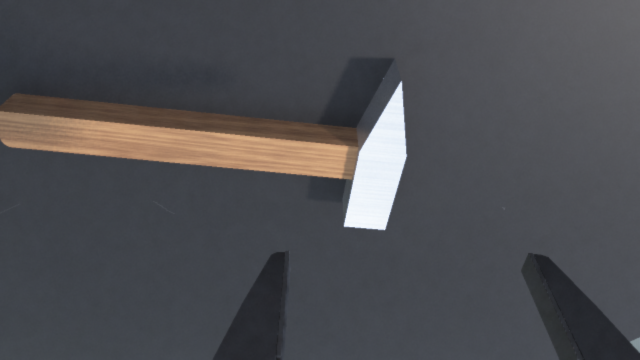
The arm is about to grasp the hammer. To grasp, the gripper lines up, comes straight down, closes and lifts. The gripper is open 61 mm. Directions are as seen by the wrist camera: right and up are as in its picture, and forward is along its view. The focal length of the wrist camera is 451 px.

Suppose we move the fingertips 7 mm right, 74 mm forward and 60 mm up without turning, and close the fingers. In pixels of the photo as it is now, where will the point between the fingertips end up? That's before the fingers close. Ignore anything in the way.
(390, 87)

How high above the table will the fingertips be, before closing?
8 mm

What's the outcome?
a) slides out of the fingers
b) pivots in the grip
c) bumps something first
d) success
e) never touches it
d
